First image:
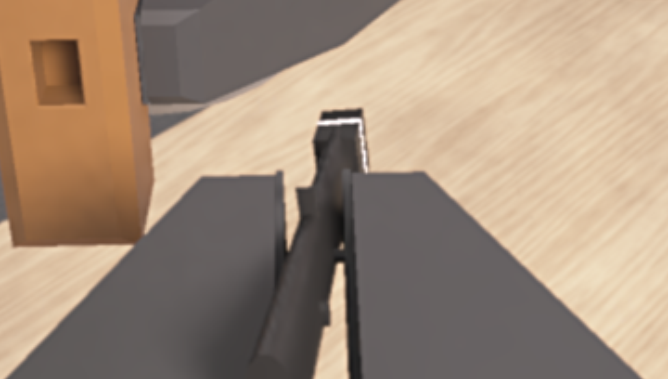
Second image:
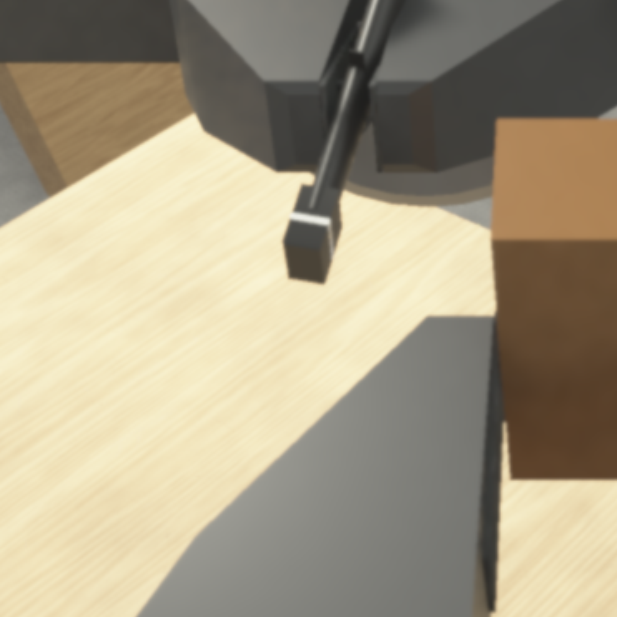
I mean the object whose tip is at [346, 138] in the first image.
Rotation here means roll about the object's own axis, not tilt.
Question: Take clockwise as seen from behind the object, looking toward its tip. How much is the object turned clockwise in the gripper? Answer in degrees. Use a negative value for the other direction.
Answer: -6
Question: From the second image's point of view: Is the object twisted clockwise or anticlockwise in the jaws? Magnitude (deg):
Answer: 6° clockwise
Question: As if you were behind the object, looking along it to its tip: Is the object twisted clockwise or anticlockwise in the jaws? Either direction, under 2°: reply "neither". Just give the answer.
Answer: Anticlockwise
